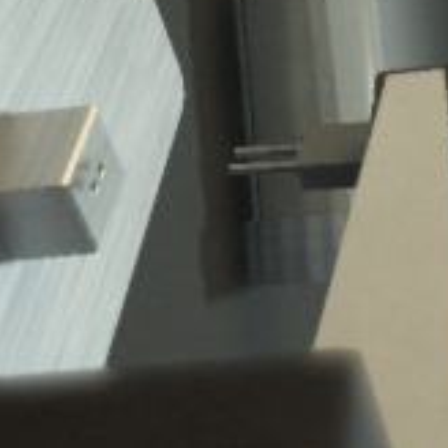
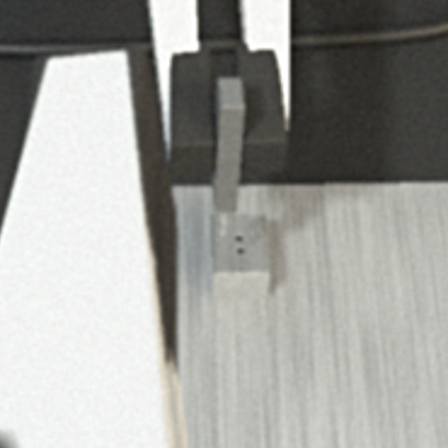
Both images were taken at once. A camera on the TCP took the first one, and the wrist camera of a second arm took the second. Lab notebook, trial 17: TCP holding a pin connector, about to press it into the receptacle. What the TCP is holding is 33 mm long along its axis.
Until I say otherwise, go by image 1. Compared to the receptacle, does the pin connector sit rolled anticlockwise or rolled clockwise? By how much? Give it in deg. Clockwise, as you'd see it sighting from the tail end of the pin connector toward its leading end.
Unclear from this view: somewhere between 15 degrees clockwise and 18 degrees anticlockwise. A closer look or another angle would help.
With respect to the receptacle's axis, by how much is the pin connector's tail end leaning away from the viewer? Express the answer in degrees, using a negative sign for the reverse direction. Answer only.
-6
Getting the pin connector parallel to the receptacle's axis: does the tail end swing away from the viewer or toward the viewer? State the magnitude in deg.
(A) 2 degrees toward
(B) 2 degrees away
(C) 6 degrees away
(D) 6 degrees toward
C
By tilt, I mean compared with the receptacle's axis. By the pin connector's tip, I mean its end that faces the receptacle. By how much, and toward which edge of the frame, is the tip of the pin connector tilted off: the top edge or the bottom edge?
3° toward the top edge
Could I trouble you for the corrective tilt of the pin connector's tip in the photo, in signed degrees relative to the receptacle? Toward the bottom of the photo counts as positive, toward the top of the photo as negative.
+3°
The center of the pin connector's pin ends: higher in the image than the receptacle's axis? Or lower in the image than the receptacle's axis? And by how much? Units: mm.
0 mm
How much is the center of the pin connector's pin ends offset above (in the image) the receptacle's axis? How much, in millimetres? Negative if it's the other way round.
0
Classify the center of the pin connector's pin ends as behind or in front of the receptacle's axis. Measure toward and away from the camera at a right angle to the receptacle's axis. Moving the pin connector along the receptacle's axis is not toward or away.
behind
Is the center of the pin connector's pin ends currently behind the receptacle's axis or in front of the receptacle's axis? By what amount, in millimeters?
behind, 6 mm
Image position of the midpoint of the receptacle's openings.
[97, 178]
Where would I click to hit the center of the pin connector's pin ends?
[233, 161]
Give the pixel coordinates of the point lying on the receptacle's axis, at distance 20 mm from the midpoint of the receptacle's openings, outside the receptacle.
[293, 158]
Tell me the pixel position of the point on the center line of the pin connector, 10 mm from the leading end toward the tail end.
[325, 156]
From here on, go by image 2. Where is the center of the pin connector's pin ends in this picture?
[222, 228]
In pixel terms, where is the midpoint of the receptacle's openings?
[239, 243]
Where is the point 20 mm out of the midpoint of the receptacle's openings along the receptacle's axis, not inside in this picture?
[243, 178]
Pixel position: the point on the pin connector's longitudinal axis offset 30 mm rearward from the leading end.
[230, 103]
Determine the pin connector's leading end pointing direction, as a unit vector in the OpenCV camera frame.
[-0.02, 0.66, 0.75]
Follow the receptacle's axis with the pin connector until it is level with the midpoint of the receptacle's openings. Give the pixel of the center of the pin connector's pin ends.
[221, 266]
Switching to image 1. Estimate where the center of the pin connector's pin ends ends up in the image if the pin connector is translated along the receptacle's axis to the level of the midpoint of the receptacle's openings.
[119, 172]
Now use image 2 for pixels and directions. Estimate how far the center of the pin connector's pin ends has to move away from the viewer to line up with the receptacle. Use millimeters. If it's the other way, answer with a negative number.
5
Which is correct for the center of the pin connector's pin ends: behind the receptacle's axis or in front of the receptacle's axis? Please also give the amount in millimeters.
in front, 5 mm
